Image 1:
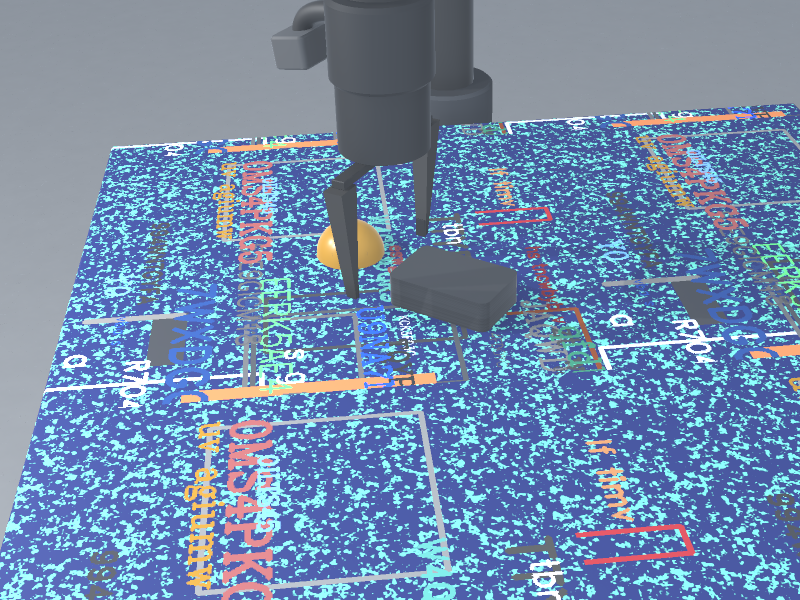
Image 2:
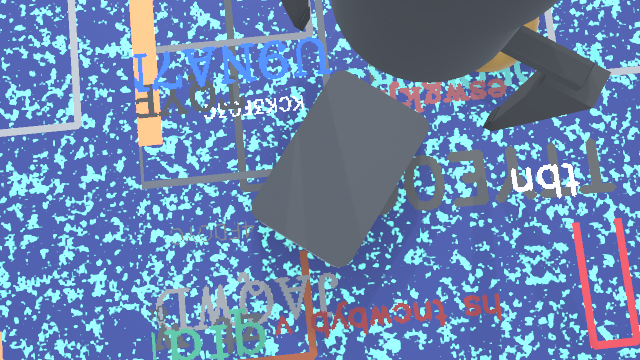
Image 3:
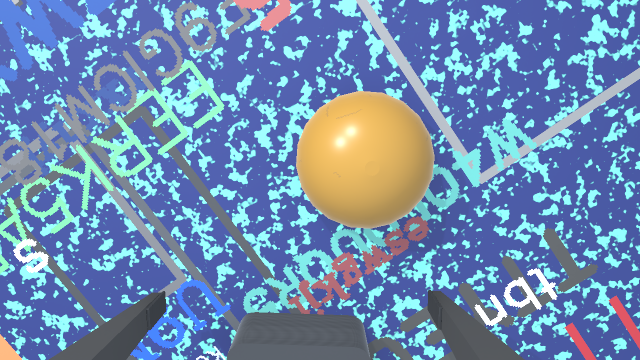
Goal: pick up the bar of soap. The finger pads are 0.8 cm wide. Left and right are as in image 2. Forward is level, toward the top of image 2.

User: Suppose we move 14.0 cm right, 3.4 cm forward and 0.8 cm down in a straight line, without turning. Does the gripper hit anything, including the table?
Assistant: Yes
